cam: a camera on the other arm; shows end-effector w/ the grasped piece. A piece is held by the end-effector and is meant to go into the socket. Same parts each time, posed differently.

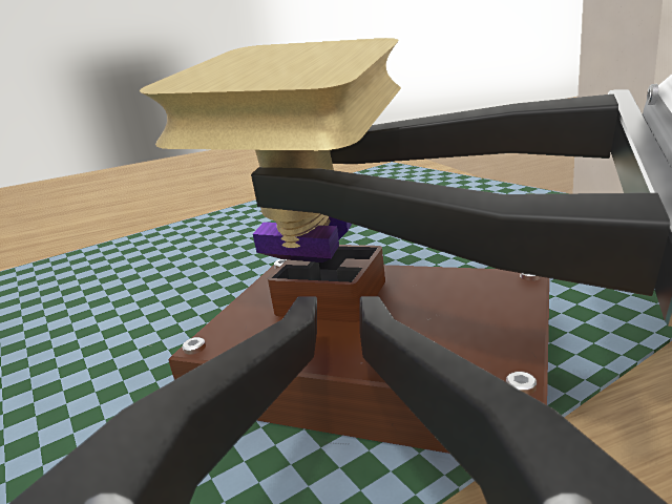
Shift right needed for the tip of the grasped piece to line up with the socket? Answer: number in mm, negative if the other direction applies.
4.8

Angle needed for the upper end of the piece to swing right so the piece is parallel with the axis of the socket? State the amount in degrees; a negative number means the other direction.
0

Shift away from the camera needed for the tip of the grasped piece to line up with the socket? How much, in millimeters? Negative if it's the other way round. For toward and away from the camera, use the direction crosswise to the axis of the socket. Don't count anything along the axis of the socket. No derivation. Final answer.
-1.9

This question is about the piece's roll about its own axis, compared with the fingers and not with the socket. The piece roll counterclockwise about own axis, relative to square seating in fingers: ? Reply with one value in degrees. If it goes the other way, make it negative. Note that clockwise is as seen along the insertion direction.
0

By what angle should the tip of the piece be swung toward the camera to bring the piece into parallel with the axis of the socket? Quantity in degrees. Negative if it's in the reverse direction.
9

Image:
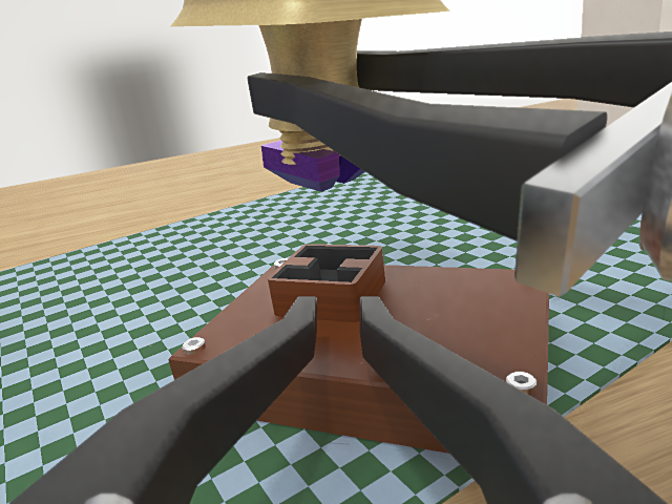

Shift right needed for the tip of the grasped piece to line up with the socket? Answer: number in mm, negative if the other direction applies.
-2.1

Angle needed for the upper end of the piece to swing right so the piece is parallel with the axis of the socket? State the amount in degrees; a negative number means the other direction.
-4

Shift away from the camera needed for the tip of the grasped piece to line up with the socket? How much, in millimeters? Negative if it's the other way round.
0.9

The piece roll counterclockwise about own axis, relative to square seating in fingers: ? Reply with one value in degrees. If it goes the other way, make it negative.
0

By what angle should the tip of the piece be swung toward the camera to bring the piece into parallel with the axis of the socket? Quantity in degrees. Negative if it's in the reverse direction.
4

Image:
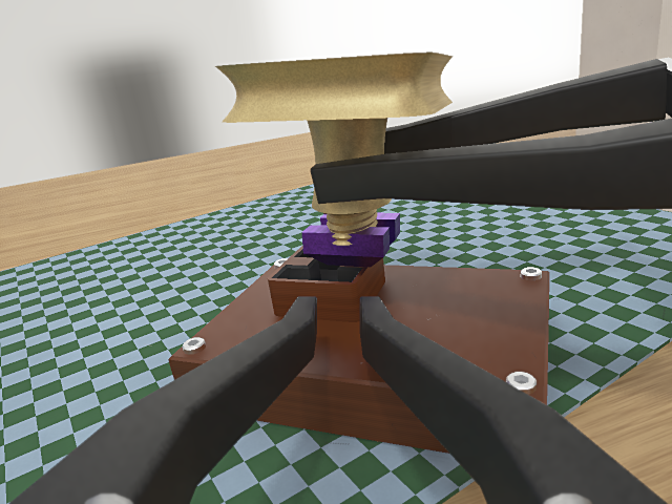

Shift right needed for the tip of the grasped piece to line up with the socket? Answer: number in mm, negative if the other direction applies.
-8.8

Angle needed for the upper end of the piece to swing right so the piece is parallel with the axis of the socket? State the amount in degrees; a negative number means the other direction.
-4

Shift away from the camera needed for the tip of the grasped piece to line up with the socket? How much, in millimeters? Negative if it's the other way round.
4.7

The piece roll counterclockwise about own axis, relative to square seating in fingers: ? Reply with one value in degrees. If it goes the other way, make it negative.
0

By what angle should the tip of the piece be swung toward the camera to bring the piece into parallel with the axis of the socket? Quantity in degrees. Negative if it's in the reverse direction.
-3

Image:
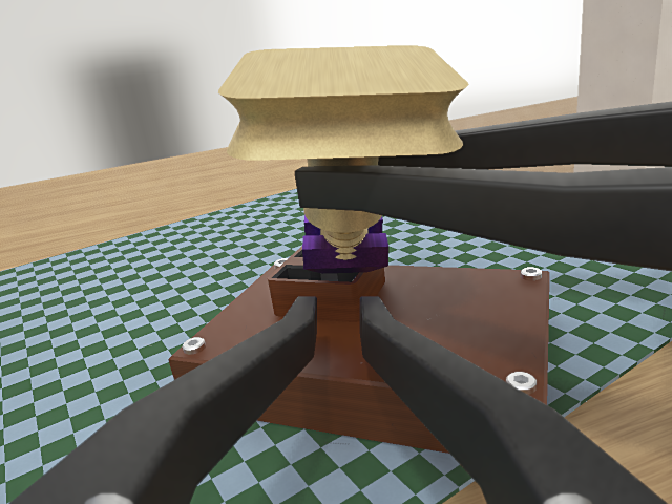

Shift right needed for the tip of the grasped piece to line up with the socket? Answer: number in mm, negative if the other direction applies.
-5.6

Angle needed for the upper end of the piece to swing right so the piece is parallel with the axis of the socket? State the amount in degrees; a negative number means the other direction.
-5

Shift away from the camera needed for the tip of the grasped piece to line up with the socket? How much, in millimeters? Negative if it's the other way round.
5.5

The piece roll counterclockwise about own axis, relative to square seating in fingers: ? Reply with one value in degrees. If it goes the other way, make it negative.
26

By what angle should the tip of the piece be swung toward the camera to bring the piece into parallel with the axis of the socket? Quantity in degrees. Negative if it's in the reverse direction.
9

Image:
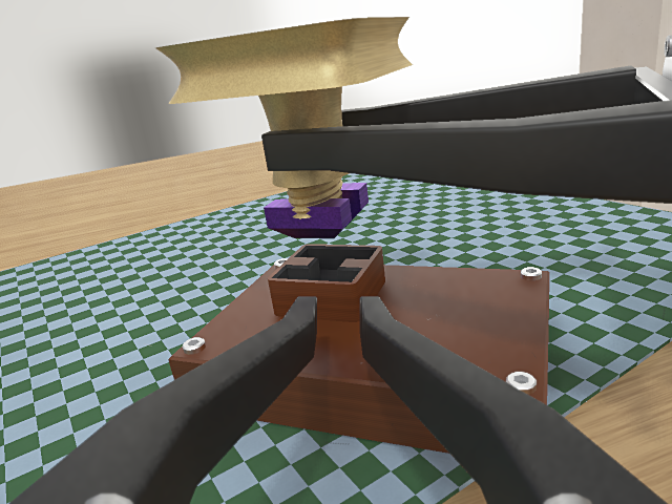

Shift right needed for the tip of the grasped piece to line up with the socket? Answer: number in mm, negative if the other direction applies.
0.0

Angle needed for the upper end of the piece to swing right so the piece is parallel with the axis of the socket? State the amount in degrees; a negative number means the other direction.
0

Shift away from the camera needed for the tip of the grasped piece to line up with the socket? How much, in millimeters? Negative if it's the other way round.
0.0

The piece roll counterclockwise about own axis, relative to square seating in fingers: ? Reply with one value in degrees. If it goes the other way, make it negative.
0

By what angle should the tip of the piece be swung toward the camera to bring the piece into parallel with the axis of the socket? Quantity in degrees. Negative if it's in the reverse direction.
0

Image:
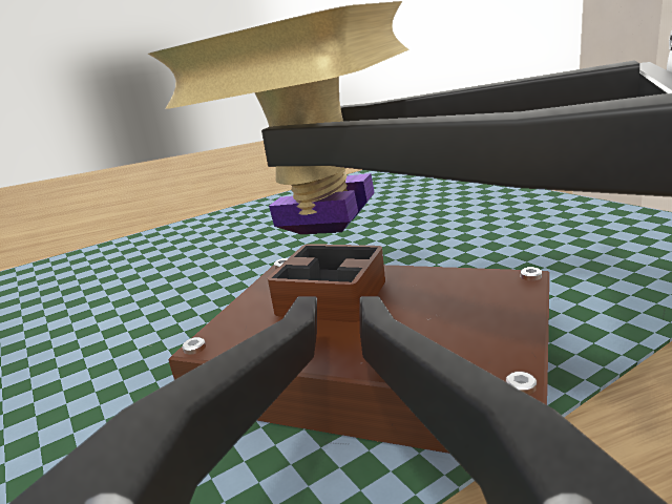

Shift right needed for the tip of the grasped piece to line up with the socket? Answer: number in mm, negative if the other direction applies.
-2.5

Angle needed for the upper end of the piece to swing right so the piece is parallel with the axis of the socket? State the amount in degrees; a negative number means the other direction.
4

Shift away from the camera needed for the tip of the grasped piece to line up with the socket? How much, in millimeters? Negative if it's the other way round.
0.9

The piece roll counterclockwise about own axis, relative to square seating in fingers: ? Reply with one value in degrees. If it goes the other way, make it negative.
0

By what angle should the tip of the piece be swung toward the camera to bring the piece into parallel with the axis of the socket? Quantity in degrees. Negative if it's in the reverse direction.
0

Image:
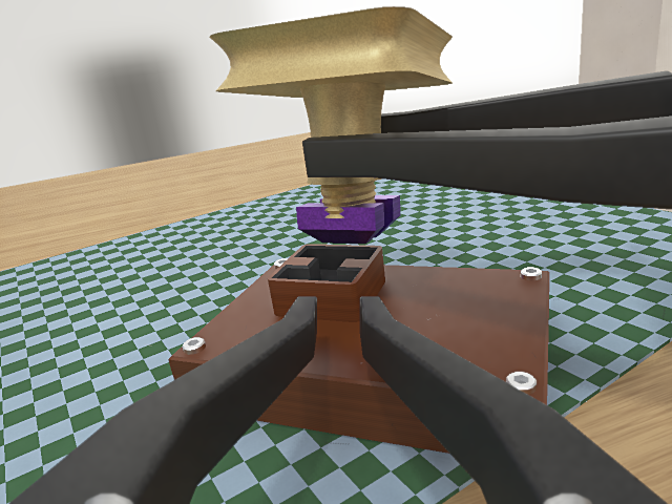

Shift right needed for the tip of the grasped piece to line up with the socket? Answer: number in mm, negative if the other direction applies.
-8.8

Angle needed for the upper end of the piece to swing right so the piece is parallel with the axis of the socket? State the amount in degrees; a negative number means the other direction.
-4

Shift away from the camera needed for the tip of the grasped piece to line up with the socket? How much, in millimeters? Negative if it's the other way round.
4.3

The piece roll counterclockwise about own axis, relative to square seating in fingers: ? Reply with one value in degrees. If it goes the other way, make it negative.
-1

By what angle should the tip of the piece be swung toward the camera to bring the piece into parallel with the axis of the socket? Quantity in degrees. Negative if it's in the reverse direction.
-9

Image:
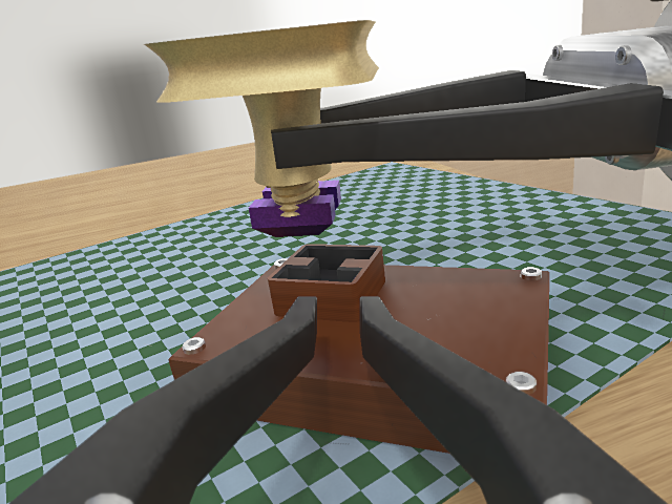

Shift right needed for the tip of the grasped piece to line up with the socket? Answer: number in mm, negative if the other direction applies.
6.4

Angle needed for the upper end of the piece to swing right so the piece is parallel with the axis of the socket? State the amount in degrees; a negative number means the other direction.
-1

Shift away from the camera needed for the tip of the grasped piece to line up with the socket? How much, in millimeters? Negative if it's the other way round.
-3.2

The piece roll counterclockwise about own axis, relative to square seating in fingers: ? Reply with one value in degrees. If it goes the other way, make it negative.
-14

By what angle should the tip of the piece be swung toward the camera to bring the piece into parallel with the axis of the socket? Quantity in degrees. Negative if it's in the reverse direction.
1
